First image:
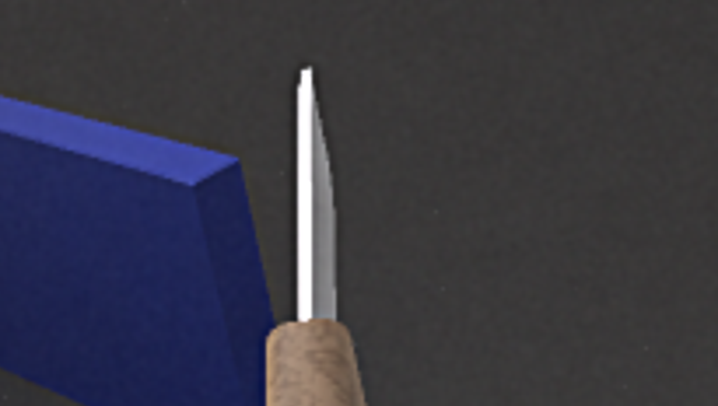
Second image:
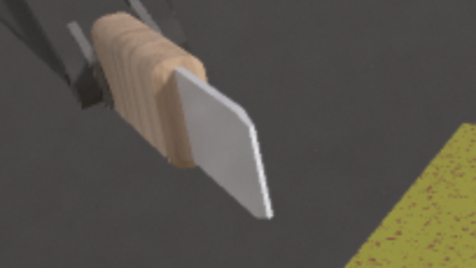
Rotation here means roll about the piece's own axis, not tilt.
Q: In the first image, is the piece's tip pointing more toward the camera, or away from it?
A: Away
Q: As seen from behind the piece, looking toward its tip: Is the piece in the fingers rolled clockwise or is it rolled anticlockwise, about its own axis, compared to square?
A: Anticlockwise
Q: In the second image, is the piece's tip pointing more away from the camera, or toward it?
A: Toward
